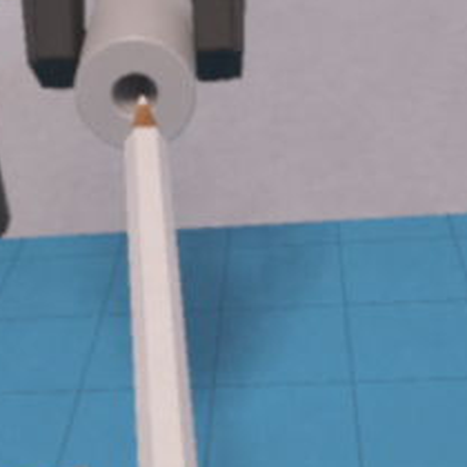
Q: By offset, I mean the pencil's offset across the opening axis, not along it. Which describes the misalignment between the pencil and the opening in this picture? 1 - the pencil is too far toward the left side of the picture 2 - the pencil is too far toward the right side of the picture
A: 2
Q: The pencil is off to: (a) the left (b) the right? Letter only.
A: b
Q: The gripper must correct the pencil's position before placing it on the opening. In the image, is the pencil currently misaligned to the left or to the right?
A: To the right
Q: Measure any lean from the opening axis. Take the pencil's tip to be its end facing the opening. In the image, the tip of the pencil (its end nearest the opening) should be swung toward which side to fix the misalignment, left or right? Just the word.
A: right
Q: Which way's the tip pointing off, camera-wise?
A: Toward the camera.
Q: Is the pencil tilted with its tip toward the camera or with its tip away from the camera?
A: It's tilted 12° with its tip toward the camera.
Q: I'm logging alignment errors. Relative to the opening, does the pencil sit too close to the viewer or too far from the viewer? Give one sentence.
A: It sits too close to the viewer.
